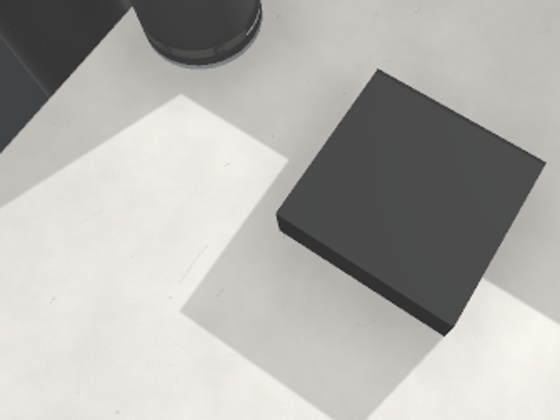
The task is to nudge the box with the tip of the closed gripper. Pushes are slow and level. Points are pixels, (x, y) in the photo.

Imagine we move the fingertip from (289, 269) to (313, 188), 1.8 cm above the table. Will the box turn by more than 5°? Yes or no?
Yes
